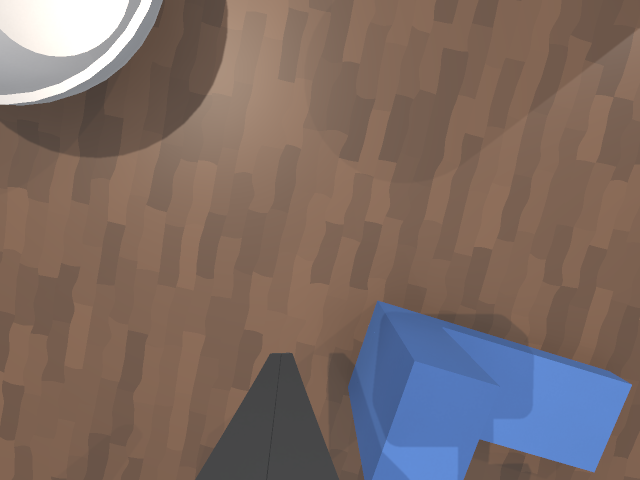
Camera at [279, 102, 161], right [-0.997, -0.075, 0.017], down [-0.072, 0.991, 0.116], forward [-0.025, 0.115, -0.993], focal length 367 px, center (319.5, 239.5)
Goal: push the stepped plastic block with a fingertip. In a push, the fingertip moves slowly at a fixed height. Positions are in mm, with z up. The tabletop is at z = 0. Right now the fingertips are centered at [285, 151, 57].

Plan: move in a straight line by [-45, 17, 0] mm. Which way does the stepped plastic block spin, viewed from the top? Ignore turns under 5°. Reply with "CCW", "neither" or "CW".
neither
